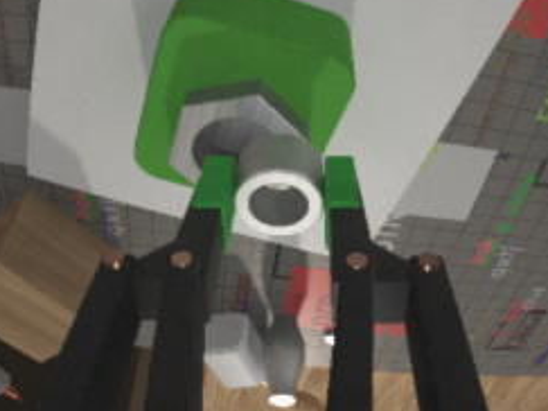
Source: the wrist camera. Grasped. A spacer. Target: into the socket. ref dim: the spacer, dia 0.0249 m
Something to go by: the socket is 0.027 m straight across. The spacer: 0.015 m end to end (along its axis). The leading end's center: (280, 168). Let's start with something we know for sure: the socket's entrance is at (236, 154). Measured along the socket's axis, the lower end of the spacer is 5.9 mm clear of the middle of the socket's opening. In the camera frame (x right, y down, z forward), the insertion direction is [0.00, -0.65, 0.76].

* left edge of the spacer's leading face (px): (238, 163)
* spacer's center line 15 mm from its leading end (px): (278, 204)
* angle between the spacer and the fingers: 10.3 degrees
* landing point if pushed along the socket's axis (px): (281, 154)
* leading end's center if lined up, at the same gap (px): (234, 167)

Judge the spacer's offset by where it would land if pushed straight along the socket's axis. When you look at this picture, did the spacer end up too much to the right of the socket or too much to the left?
right

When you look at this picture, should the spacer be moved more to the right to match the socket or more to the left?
left
